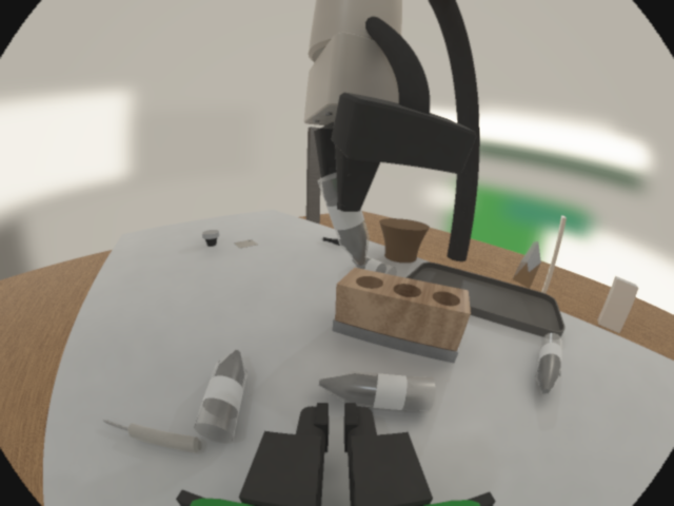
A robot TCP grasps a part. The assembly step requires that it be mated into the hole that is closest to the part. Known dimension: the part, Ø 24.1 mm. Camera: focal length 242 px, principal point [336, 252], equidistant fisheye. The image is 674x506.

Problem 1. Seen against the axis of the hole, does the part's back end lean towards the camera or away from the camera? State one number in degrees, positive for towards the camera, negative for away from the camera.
11
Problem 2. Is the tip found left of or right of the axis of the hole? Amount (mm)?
Left, 8 mm
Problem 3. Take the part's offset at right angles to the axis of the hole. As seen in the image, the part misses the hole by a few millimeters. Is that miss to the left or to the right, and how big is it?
To the left, 8 mm
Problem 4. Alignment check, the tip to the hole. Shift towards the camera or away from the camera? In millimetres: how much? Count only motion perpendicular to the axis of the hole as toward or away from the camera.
Away, 6 mm
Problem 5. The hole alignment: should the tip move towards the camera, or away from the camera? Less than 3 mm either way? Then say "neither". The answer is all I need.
Away
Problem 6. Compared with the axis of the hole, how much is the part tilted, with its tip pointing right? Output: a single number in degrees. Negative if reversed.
18
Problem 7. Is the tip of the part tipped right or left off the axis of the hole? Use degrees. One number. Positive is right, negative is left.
18
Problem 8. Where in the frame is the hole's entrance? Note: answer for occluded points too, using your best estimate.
[369, 282]
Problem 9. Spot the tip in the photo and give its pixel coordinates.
[361, 263]
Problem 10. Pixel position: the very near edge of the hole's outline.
[369, 288]
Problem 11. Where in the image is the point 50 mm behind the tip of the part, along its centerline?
[344, 208]
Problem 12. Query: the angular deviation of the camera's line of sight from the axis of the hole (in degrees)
64°
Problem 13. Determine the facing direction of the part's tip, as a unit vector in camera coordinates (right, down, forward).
[0.31, 0.84, 0.44]
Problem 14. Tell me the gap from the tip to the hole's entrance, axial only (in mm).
19 mm
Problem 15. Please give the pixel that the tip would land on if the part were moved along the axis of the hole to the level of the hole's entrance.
[360, 284]
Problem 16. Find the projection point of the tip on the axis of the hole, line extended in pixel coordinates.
[371, 261]
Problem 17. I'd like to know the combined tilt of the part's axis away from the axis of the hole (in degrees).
21°
